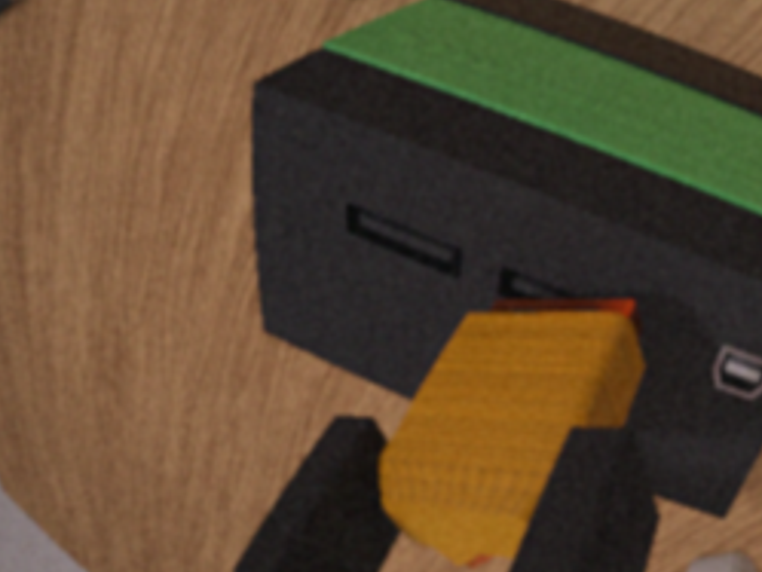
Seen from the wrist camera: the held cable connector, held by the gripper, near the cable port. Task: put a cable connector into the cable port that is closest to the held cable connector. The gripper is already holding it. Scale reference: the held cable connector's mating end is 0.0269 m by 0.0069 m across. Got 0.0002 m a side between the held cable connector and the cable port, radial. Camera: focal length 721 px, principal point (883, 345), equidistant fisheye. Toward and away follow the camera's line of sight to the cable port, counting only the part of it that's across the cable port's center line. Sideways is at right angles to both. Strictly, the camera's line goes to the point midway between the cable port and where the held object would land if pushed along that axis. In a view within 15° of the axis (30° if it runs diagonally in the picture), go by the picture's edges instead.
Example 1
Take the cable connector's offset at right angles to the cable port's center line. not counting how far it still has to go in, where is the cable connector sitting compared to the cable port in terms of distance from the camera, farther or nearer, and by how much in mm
nearer, 5 mm
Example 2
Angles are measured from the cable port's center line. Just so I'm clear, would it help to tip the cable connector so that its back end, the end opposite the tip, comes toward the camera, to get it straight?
Yes
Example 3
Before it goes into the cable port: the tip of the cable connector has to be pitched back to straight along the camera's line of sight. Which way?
Away from the lens
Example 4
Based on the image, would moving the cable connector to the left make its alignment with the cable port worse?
No
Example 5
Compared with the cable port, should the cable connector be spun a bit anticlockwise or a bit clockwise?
clockwise
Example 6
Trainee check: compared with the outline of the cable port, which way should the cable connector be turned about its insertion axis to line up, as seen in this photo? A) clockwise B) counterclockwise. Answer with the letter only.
A
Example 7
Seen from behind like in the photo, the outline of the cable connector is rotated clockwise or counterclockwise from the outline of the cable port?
counterclockwise
